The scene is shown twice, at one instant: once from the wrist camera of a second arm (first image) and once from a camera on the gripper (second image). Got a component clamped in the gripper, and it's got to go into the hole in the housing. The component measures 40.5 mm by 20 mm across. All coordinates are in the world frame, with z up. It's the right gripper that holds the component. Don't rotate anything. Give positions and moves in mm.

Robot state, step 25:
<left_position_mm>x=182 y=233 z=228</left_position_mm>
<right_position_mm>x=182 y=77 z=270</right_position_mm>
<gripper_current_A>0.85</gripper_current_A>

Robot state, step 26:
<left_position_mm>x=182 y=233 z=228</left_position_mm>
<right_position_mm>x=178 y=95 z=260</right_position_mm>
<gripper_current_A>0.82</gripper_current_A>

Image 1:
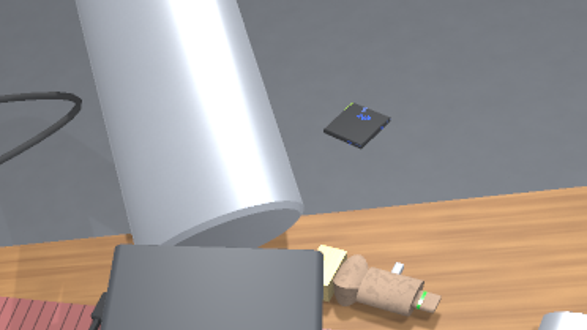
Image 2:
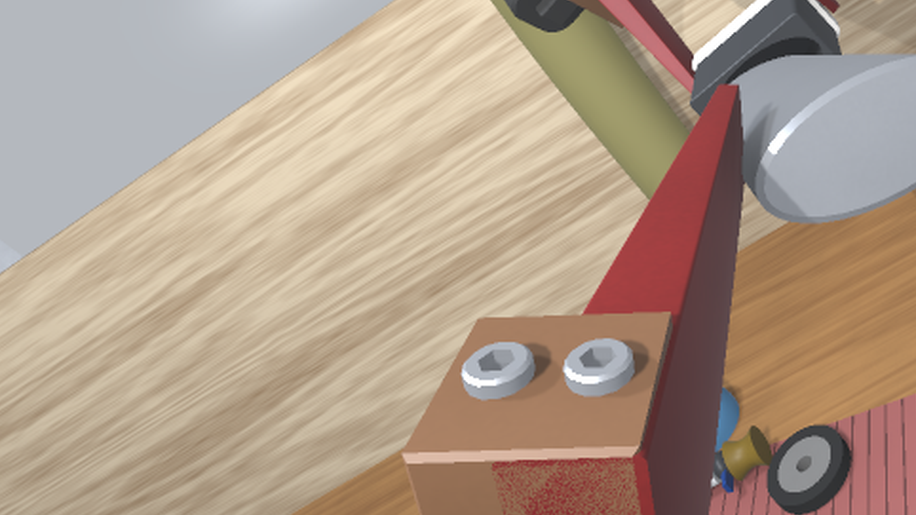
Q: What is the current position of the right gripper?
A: x=178 y=95 z=260
